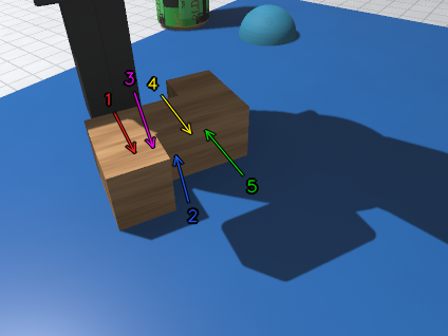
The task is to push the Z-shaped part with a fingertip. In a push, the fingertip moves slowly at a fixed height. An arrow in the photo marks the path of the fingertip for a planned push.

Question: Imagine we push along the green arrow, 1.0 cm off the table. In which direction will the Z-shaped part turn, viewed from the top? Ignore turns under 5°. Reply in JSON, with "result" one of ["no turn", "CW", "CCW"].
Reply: {"result": "CCW"}

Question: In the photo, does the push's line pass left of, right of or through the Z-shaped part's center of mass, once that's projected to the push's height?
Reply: Right of it

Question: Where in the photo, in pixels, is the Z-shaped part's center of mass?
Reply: [170, 138]

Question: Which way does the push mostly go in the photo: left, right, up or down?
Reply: up

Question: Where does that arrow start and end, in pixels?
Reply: From [242, 175] to [206, 130]
